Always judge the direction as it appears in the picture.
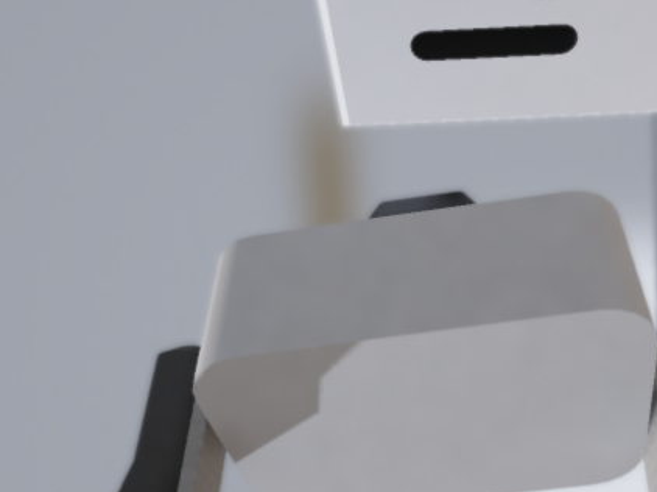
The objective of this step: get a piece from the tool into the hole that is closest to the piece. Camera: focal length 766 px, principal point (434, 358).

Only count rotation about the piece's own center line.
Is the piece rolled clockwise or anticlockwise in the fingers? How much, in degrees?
Anticlockwise, 8 degrees

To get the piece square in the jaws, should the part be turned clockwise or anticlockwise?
Clockwise
